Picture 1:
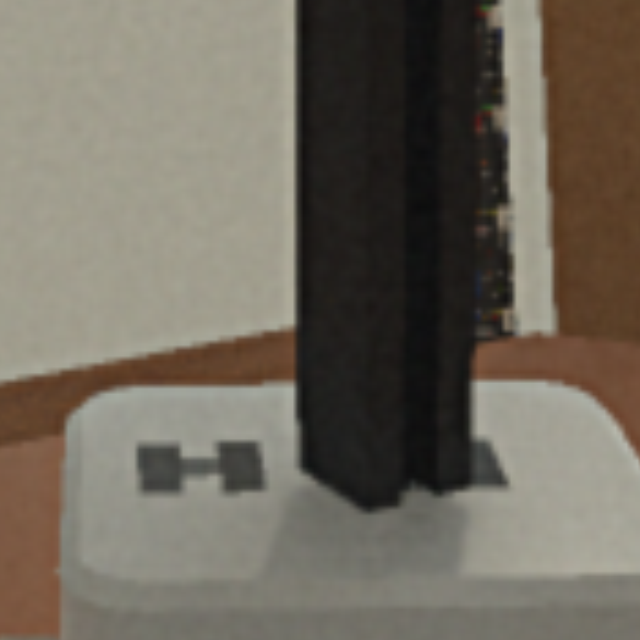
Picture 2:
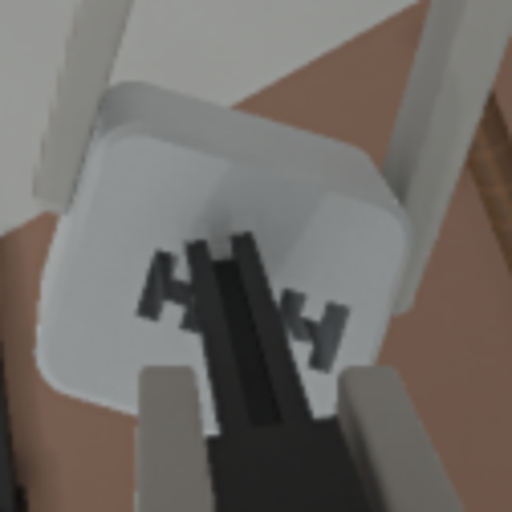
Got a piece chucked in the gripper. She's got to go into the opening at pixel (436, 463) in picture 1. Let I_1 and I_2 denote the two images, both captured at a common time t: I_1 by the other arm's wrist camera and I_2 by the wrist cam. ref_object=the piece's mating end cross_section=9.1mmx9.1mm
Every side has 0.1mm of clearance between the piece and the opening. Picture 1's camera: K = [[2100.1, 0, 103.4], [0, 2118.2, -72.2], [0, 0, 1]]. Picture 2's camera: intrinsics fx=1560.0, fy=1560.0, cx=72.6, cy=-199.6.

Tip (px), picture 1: [383, 477]
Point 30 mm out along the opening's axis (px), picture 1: [439, 64]
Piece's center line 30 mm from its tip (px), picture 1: [385, 66]
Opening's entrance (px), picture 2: [179, 292]
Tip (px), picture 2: [223, 270]
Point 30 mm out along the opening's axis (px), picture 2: [194, 388]
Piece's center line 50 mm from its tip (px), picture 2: [268, 445]
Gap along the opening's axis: 1.0 mm
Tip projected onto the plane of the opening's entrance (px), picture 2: [223, 268]
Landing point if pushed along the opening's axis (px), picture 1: [383, 491]
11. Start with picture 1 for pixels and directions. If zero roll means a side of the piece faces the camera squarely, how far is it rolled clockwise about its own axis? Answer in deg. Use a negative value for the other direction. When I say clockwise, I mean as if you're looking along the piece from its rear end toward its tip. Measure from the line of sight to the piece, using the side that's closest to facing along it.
-34.2
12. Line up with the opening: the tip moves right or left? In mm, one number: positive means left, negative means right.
-3.8
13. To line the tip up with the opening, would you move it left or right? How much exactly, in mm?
Right, 3.8 mm
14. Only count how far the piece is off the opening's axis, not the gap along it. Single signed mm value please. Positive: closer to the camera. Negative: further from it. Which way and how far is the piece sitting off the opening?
5.4
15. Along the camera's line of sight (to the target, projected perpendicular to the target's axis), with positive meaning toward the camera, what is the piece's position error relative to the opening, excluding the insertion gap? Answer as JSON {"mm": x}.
{"mm": 5.4}
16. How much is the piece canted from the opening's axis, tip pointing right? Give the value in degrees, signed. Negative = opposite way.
0.0
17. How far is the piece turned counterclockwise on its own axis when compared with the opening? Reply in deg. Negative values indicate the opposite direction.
26.7
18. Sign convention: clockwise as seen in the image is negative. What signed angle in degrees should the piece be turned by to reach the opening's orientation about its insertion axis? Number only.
-26.7
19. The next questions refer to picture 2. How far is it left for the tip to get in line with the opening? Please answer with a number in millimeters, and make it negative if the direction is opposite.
6.3
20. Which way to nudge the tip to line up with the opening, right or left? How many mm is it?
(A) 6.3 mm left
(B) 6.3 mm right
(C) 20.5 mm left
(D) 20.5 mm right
A
